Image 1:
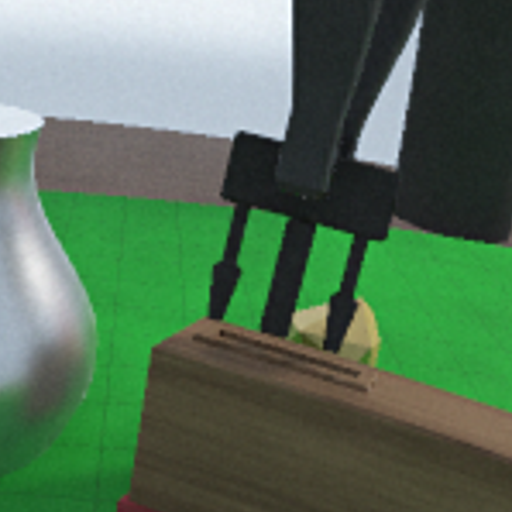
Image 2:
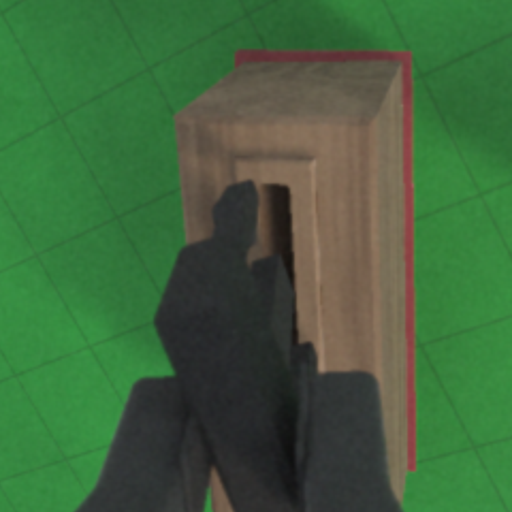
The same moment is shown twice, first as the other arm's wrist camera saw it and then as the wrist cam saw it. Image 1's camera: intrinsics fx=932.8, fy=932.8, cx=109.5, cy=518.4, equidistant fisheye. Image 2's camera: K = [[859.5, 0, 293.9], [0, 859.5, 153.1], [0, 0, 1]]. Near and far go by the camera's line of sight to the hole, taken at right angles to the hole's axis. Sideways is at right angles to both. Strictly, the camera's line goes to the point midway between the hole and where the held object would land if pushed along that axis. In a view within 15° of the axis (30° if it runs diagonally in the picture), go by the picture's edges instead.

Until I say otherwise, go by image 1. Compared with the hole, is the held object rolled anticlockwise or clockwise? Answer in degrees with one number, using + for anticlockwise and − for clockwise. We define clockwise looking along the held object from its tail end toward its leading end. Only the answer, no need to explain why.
15
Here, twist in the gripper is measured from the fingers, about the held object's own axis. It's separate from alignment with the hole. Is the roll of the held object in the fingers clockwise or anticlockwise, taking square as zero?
anticlockwise
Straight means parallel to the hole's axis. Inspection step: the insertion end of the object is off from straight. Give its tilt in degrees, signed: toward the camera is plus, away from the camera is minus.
10°
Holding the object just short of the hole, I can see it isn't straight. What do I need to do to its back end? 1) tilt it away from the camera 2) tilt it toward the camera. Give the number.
2
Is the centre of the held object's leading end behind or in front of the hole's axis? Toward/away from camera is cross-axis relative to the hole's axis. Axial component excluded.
behind
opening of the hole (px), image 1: (287, 352)
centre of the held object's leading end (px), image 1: (272, 334)
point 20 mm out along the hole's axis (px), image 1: (304, 267)
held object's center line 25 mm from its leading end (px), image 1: (301, 226)
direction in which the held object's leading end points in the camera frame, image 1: [-0.22, 0.91, 0.36]
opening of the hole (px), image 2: (280, 291)
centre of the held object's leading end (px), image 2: (273, 275)
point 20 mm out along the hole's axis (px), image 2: (245, 362)
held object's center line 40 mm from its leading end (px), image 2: (251, 455)
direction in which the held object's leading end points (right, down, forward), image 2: [0.03, -0.31, 0.95]
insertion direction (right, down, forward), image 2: [0.21, -0.30, 0.93]
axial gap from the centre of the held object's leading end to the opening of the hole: 3 mm
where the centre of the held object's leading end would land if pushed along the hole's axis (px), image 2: (278, 266)
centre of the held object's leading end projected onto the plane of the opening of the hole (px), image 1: (270, 347)
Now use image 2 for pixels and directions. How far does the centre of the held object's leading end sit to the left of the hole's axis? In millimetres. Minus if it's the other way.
2
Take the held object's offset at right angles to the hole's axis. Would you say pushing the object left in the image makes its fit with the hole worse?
Yes
